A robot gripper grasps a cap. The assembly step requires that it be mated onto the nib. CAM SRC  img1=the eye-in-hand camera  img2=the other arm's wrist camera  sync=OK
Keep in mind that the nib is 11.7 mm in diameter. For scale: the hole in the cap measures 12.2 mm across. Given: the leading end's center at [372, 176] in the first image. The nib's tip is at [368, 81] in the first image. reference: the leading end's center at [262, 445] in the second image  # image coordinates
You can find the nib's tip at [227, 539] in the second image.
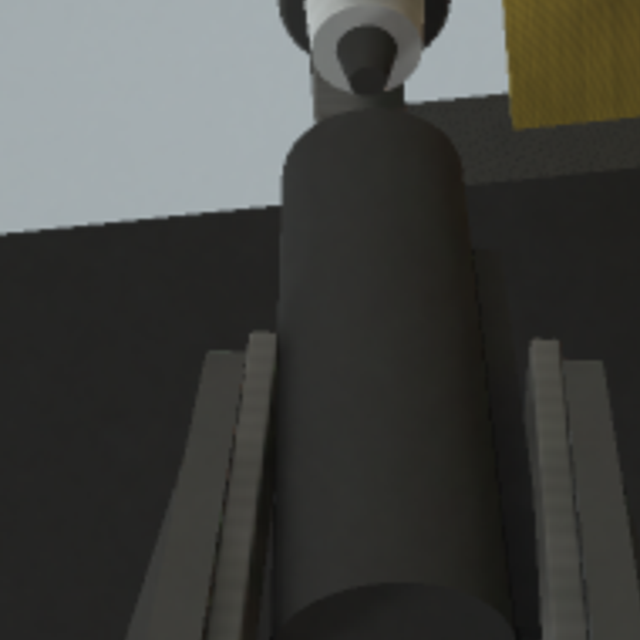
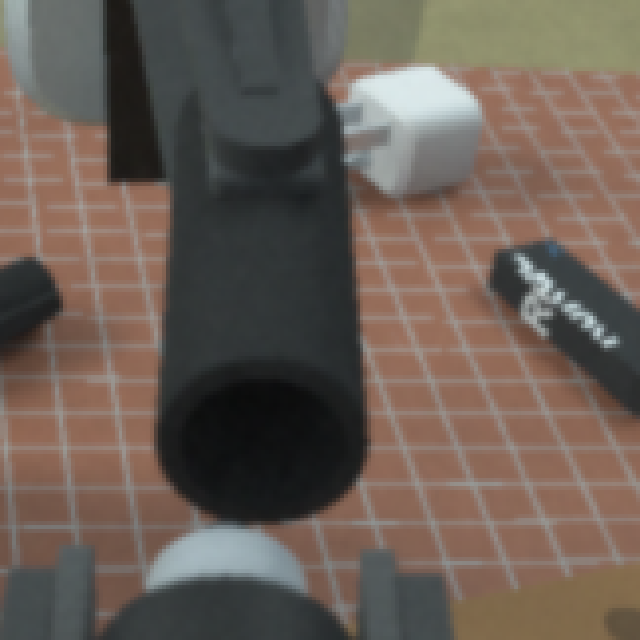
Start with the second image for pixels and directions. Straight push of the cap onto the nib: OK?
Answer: Not yet. Move the cap 2 mm left. Then slide it straight on.
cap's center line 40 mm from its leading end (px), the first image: [389, 564]
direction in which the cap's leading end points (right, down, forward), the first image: [-0.04, -0.61, 0.79]
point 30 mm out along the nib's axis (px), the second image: [231, 295]
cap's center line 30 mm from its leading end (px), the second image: [260, 229]
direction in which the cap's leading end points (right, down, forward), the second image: [0.00, 0.53, -0.85]
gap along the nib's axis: 10 mm
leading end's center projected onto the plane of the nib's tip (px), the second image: [263, 541]
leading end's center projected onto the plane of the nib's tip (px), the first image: [369, 102]
